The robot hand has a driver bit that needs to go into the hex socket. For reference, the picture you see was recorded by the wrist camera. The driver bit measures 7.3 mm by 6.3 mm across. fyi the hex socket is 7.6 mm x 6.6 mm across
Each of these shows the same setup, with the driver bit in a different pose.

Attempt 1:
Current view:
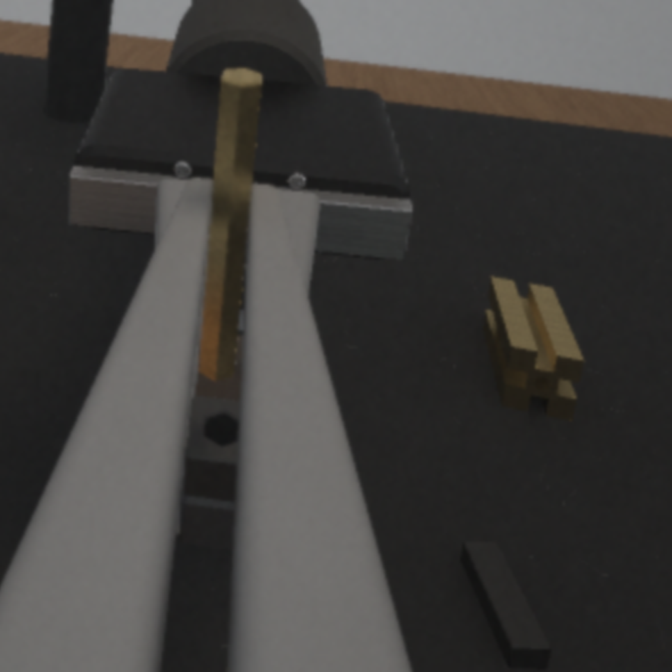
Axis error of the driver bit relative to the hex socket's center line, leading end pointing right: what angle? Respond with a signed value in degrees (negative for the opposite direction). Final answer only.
0
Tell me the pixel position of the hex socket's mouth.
(223, 427)
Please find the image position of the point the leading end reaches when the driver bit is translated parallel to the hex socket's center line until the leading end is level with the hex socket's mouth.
(212, 426)

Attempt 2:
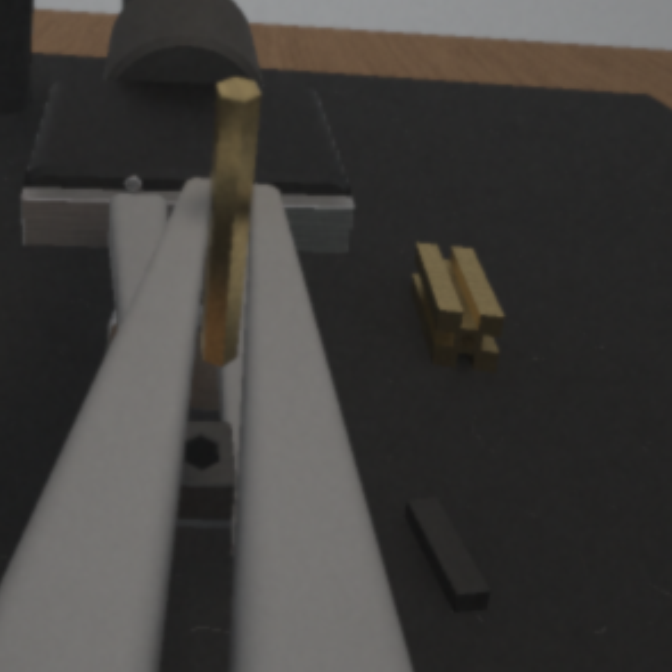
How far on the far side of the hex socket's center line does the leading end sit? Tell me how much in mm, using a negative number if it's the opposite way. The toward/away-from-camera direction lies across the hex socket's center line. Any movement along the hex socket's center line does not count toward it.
+1.9
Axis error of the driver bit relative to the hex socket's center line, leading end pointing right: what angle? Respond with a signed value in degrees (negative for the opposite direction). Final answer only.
0
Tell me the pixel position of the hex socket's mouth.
(201, 450)
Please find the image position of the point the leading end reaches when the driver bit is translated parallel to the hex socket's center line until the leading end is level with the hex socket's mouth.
(211, 443)

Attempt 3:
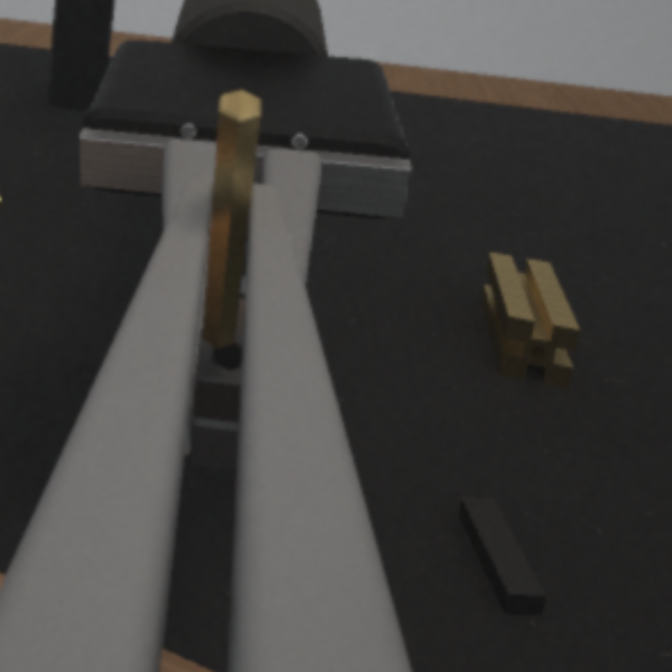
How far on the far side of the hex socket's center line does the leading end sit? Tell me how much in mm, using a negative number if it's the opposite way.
-1.8
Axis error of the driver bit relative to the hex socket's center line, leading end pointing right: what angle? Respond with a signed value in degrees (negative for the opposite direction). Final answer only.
-1
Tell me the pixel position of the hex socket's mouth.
(230, 354)
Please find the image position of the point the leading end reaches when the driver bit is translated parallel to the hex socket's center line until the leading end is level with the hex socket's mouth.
(216, 359)

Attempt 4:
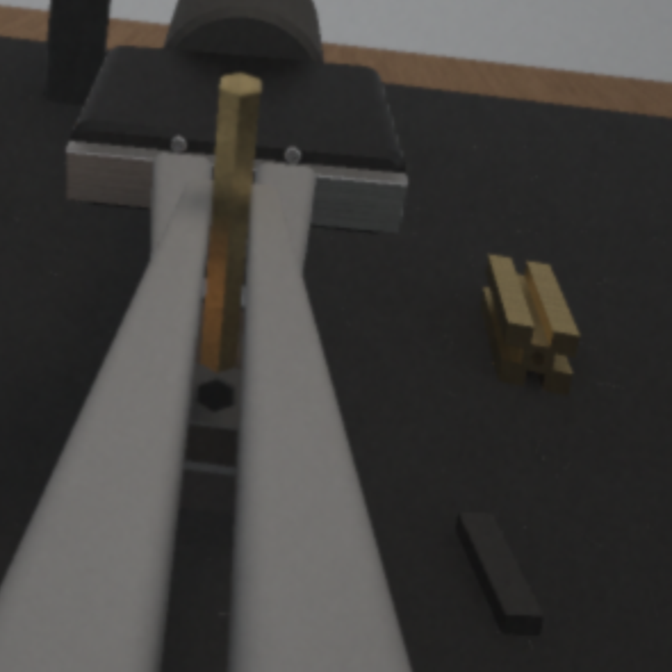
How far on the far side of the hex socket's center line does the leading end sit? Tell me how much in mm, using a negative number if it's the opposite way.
0.0
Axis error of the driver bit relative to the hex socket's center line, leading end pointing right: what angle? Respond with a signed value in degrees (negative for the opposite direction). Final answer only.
0
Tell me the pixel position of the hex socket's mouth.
(215, 393)
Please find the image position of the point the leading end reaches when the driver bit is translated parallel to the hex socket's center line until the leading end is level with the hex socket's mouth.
(215, 393)

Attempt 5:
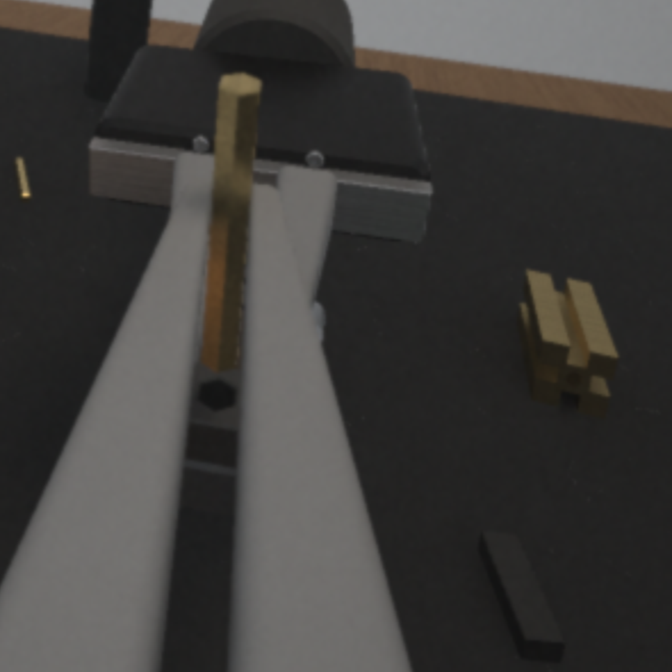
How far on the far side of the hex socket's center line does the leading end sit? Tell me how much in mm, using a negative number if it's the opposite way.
+0.1
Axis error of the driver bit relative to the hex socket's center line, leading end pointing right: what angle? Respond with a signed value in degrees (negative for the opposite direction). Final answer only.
0
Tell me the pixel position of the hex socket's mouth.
(217, 393)
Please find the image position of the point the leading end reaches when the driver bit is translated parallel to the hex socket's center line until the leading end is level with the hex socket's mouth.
(216, 392)

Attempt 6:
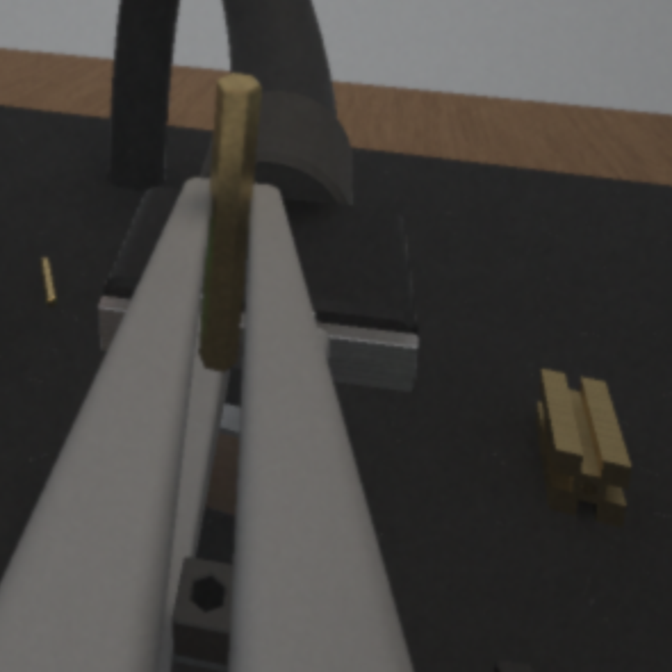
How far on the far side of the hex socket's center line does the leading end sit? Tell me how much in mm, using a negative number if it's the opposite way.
-0.2
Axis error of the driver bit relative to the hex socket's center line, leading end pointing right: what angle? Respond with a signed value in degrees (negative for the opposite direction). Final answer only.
-3
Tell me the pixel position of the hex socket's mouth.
(208, 592)
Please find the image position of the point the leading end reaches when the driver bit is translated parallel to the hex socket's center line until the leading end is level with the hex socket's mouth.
(216, 593)

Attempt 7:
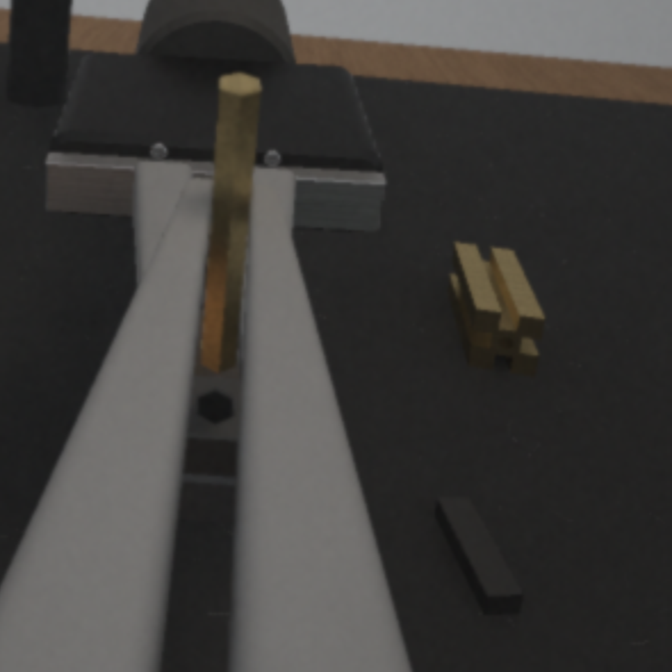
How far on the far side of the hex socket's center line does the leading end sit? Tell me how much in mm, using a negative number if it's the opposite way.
-0.1
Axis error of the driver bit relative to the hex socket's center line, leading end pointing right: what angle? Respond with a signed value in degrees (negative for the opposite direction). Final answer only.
0
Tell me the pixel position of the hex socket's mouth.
(215, 405)
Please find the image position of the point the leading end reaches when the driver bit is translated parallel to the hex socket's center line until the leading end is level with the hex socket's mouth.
(214, 405)

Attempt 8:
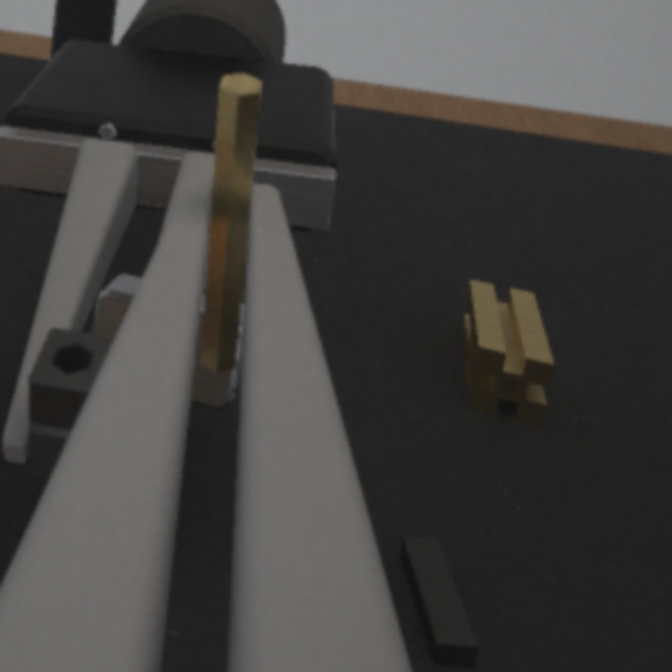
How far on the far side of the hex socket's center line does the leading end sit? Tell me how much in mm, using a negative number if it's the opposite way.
-0.3
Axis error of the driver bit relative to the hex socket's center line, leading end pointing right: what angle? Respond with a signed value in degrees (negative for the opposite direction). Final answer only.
0
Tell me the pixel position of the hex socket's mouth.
(72, 357)
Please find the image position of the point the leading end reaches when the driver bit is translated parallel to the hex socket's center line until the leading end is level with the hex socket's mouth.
(218, 364)
